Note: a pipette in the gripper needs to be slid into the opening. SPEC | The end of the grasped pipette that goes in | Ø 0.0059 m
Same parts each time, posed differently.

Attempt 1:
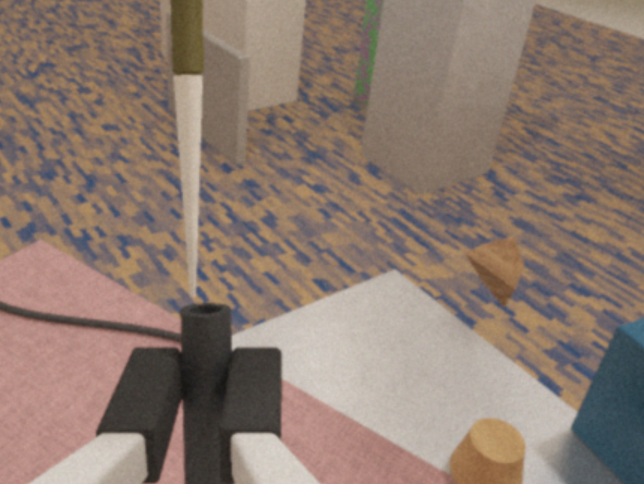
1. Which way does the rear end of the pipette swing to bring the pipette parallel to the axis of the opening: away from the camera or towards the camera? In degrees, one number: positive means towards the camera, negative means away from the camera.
0
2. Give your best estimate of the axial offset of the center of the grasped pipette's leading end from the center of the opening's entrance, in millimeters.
2.6

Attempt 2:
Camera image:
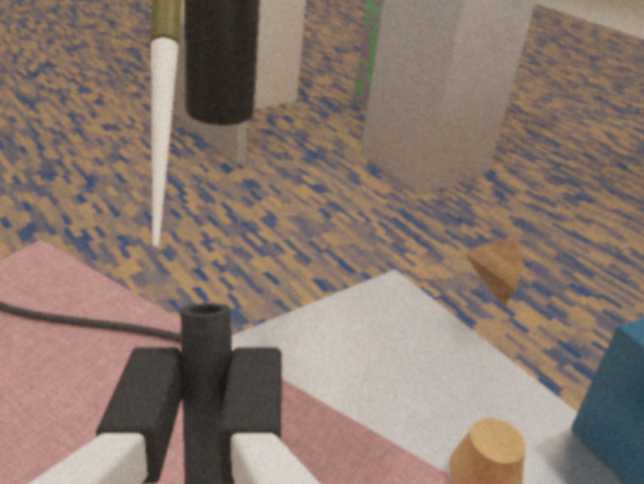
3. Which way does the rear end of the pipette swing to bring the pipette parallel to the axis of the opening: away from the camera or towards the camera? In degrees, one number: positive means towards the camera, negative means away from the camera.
26
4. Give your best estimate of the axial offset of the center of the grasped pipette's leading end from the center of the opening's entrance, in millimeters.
15.2

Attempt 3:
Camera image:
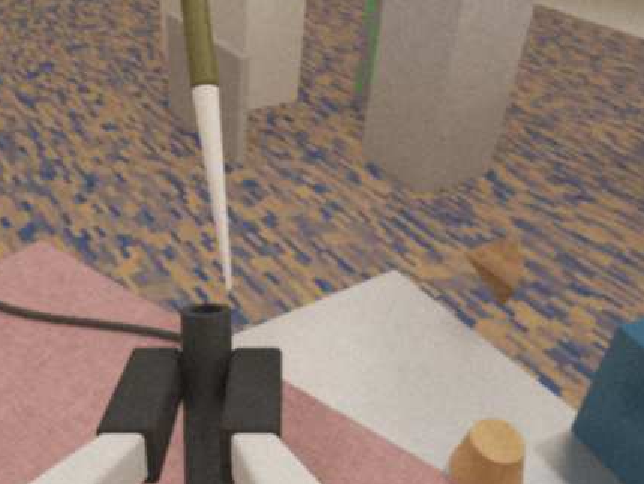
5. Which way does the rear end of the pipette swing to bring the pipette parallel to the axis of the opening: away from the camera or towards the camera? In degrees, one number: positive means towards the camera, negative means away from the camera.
21
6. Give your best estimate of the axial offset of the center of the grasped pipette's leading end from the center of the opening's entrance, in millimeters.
4.0

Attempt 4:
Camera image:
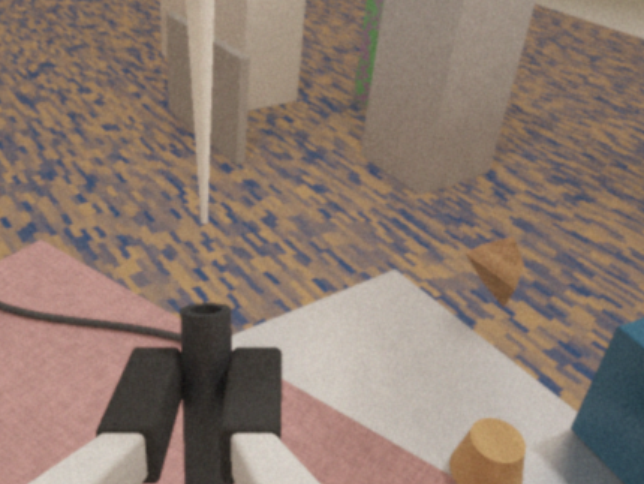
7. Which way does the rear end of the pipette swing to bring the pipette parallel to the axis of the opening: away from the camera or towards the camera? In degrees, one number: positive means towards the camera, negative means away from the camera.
0
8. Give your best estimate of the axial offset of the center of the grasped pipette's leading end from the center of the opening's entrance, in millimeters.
19.0

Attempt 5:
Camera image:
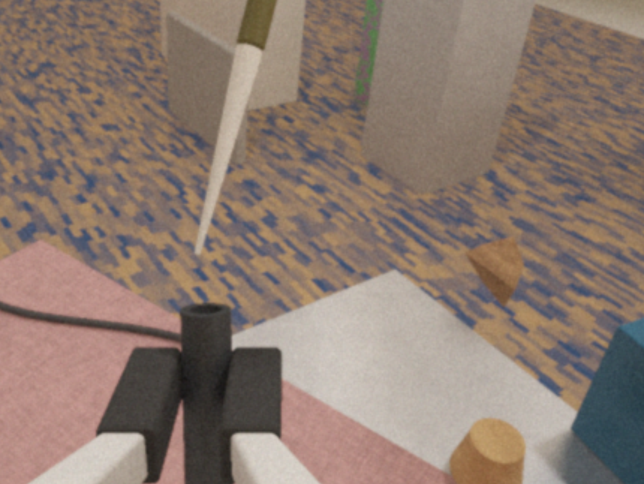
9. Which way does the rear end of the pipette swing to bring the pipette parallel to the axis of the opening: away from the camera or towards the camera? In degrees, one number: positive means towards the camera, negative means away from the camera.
10
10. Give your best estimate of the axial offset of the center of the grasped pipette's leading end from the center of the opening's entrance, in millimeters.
11.8

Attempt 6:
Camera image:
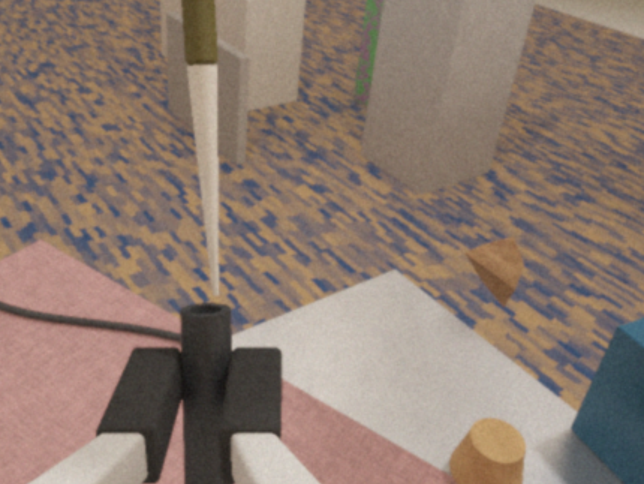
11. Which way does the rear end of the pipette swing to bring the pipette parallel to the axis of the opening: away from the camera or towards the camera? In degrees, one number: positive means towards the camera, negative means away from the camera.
-2
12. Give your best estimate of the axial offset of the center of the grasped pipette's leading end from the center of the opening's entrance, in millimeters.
4.2

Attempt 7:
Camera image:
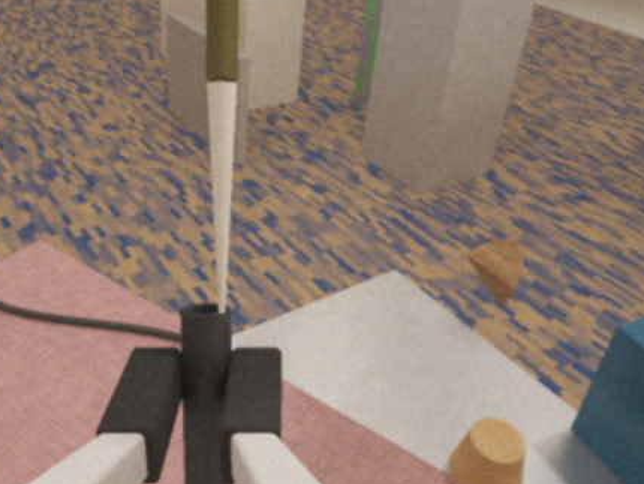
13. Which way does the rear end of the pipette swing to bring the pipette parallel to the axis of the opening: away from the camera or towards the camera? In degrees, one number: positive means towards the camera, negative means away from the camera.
3
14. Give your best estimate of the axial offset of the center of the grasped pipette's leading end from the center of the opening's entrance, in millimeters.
0.9

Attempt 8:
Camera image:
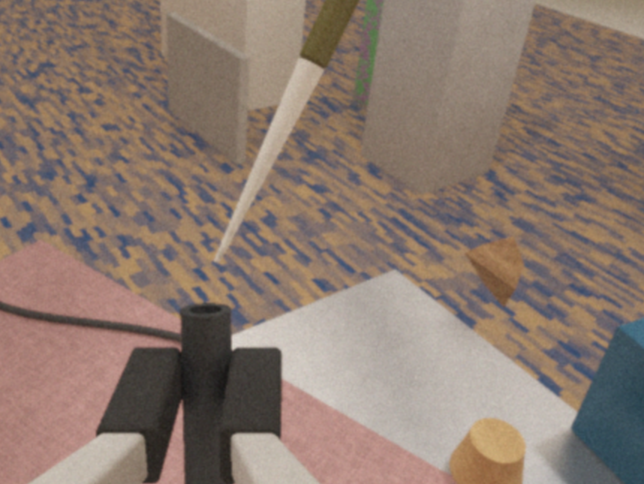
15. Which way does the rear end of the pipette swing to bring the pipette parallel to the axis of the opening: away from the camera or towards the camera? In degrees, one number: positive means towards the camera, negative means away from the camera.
1
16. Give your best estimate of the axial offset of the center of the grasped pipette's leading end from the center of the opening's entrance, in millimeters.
10.1
